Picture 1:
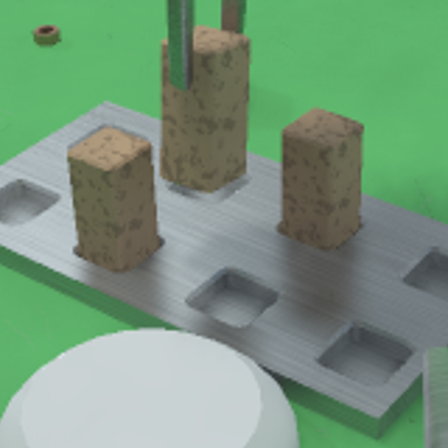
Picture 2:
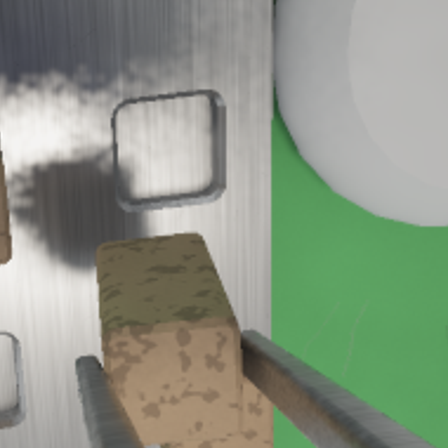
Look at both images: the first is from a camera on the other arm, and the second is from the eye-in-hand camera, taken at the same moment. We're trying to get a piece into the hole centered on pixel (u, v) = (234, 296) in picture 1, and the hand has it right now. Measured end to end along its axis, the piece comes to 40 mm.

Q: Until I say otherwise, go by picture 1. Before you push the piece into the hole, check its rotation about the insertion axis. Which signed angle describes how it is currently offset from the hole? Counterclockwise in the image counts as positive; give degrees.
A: +3°
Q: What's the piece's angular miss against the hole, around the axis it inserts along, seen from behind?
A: 3 degrees counterclockwise
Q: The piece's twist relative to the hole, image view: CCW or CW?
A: CCW
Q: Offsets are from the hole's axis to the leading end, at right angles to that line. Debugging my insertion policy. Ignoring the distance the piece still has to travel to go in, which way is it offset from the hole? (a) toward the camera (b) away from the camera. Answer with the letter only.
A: b
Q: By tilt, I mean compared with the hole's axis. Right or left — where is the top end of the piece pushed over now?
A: It is pushed over to the right.
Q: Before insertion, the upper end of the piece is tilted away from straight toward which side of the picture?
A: Right
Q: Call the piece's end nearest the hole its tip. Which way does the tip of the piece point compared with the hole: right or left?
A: Left
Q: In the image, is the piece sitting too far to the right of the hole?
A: No
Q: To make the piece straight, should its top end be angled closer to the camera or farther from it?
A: It should be angled closer to the camera.
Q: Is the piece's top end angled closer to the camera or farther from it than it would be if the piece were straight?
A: It's angled farther from the camera.
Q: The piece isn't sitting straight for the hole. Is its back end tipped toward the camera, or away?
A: Away
